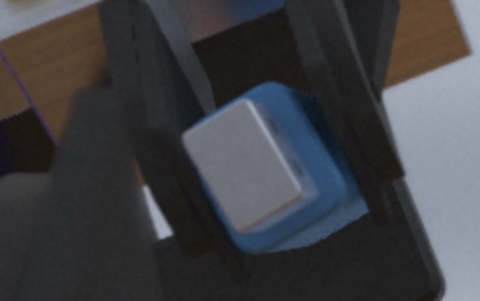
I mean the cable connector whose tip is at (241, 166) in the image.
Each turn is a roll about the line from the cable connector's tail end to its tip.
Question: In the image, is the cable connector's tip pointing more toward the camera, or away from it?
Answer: Toward

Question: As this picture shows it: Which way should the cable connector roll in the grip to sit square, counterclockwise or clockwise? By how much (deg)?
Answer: 9° clockwise

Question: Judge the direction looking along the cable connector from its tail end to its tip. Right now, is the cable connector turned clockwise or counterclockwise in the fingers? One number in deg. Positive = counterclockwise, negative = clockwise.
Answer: -9

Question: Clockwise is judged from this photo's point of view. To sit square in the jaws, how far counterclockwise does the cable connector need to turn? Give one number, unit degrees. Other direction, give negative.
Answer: -9

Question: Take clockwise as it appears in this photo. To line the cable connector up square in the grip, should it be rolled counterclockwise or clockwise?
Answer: Clockwise
